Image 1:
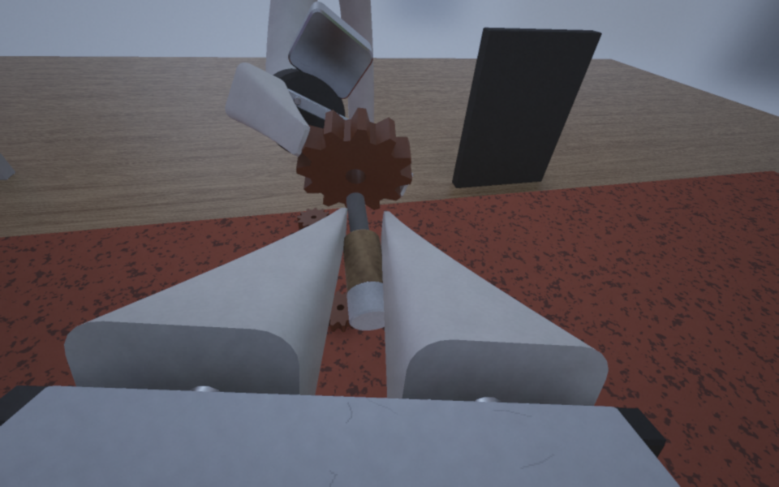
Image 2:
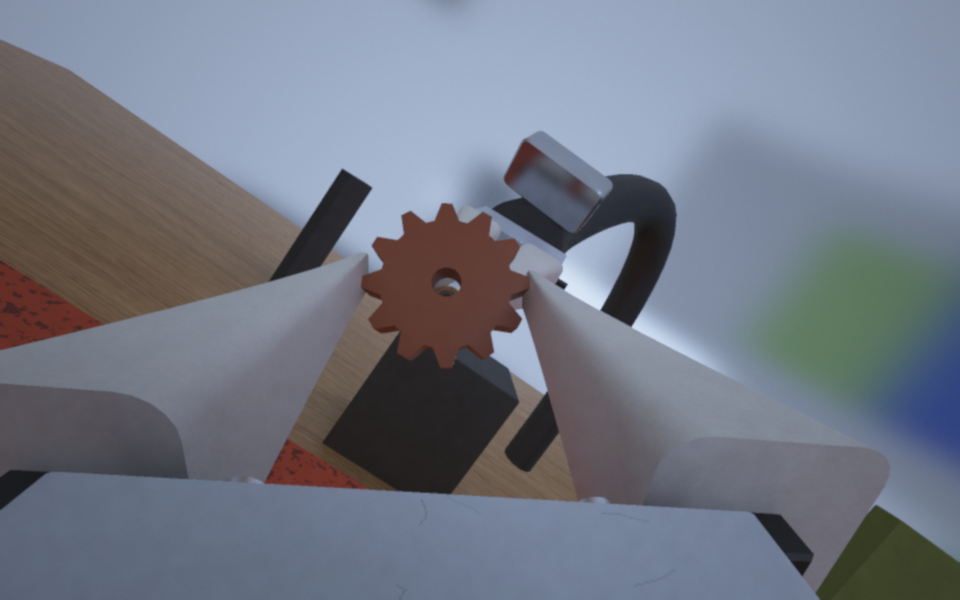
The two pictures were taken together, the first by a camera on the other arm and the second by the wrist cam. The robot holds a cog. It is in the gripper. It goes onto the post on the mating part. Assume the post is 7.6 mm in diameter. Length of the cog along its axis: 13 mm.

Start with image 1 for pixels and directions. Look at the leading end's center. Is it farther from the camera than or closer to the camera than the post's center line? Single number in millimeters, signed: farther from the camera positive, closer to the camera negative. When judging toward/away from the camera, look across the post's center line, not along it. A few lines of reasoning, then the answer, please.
Leading end at (355, 176), post at (354, 196)
Gap along the axis ≈ 10.7 mm
Pushed straight on, it lands at (358, 193)
Its miss has a component of 3.3 px closer to the camera
Scale that way ≈ 1.72 px/mm
Offset = 3.3 / 1.72 = 1.9 mm
Answer: -1.9
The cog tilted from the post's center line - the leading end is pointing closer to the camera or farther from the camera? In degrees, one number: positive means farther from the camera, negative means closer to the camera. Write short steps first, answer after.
Leading end at (355, 176)
10 mm back along its center line: (355, 160)
If it were straight, that would be at (353, 162)
The difference has a component of 1.8 px closer to the camera
At about 1.77 px/mm, that's 1.8 / 1.77 = 1.0 mm
Its rear end leans asin(1.0 / 10) = 6° that way, so its leading end points farther from the camera
Answer: 6
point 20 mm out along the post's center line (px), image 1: (350, 167)
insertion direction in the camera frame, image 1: [0.16, 0.78, -0.61]
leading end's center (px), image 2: (447, 291)
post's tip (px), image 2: (446, 299)
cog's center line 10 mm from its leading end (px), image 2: (446, 284)
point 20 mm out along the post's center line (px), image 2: (447, 297)
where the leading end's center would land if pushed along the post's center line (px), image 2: (446, 293)
